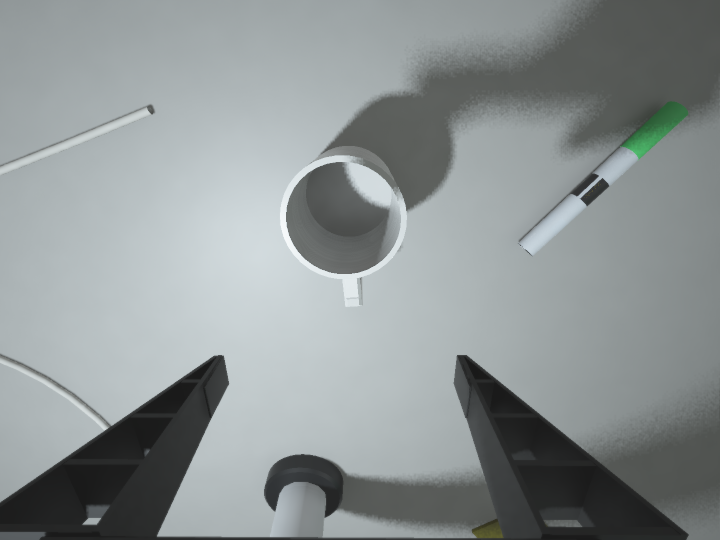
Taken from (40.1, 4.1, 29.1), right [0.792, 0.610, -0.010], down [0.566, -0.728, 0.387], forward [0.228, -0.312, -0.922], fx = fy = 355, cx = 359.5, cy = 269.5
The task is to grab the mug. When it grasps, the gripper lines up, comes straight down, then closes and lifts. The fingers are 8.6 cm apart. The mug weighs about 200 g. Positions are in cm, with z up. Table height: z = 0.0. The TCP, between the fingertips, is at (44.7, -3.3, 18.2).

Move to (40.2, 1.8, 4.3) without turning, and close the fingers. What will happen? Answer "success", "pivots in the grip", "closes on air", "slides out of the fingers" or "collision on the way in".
slides out of the fingers

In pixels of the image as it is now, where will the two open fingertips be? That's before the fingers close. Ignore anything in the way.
(278, 151) and (408, 150)

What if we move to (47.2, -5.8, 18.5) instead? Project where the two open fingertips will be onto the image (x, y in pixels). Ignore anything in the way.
(246, 445) and (458, 445)

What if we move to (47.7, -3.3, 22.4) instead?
(267, 516) and (567, 517)
